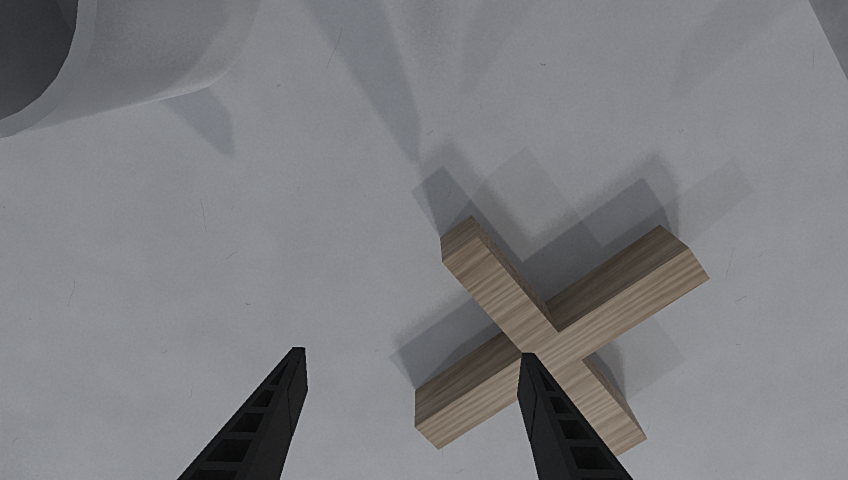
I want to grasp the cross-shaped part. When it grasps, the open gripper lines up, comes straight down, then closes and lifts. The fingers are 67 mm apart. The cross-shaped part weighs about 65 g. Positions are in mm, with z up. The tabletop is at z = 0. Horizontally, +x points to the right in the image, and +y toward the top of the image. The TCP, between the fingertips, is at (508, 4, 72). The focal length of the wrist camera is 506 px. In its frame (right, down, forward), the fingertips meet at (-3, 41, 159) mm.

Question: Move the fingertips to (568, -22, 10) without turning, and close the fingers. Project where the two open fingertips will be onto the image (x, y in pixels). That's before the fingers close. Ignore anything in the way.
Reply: (475, 333) and (624, 337)

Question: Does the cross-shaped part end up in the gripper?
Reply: Yes
